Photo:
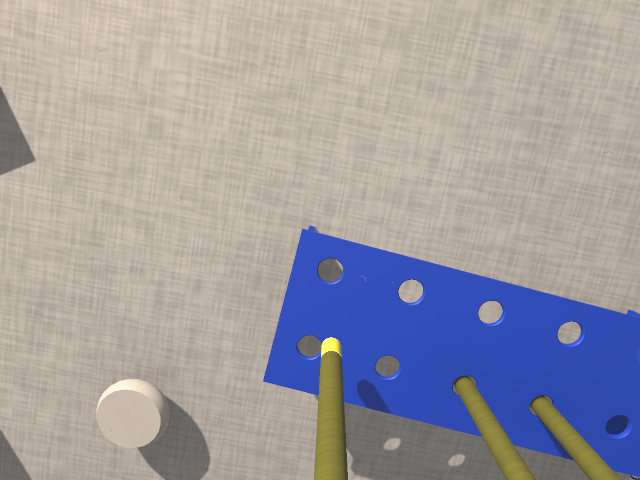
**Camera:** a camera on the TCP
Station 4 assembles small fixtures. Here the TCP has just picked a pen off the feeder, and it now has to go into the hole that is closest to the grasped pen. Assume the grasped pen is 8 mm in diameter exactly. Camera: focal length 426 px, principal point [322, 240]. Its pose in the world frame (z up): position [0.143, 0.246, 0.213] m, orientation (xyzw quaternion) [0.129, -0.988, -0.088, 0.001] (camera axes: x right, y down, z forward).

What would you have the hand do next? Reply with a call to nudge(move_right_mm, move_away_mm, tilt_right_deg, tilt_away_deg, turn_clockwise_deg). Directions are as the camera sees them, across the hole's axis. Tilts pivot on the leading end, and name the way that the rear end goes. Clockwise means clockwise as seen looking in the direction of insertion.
nudge(-9.1, 6.8, 0, 0, 0)
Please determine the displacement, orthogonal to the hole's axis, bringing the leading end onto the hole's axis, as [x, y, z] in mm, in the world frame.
[7.6, 8.4, 0.0]
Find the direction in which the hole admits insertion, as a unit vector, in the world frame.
[0.00, 0.00, -1.00]
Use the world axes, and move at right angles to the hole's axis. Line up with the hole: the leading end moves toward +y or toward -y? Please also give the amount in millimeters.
+y, 8.4 mm
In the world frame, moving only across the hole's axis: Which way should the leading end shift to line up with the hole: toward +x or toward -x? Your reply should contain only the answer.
+x
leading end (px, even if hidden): [331, 345]
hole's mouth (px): [309, 347]
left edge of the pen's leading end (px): [324, 345]
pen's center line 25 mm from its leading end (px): [331, 376]
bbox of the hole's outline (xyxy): [297, 335, 321, 358]
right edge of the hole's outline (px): [321, 348]
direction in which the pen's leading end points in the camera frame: [0.02, -0.18, 0.98]
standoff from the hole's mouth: 12.2 mm
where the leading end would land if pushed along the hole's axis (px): [331, 334]
